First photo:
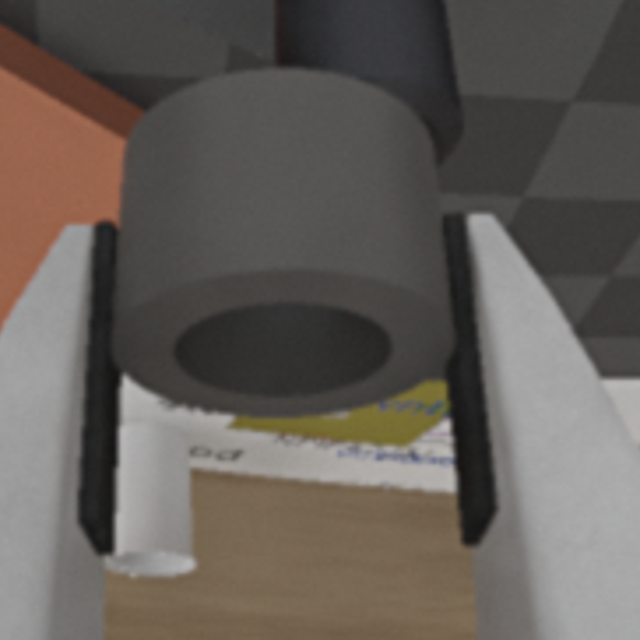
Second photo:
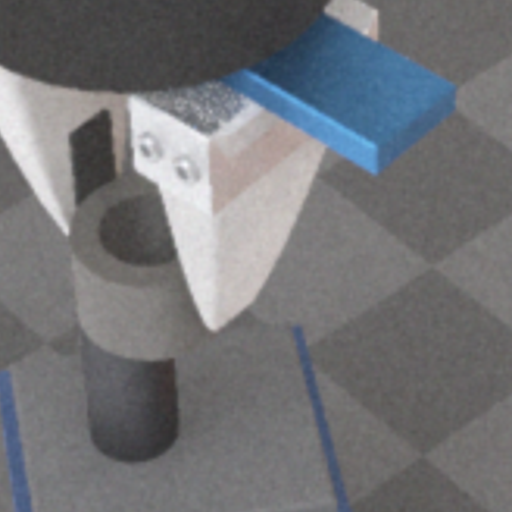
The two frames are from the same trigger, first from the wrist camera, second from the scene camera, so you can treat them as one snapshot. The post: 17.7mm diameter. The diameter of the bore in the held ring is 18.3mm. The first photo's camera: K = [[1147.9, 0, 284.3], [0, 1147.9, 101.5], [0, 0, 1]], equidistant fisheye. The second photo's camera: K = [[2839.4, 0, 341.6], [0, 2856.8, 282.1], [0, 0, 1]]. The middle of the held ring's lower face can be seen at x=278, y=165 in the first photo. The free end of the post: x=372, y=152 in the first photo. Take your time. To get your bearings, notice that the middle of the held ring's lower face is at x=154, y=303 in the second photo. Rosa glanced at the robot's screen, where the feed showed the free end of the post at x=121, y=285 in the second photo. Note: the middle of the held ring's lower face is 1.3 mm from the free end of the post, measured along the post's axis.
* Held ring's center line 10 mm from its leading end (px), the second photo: x=151, y=265
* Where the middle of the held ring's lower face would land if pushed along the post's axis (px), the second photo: x=155, y=308
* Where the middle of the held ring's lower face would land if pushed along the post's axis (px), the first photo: x=277, y=153
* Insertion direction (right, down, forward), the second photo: [0.01, 0.70, 0.72]
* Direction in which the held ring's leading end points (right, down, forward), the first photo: [-0.03, -0.79, 0.61]
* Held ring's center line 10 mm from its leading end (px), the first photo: x=280, y=258
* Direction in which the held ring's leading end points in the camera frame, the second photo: [0.01, 0.70, 0.72]

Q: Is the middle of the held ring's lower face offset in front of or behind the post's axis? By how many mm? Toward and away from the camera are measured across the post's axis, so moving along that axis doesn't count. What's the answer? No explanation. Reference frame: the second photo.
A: 6.7 mm in front

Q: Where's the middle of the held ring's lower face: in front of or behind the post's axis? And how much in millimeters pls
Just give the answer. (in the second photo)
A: 6.7 mm in front
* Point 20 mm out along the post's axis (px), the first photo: x=388, y=346
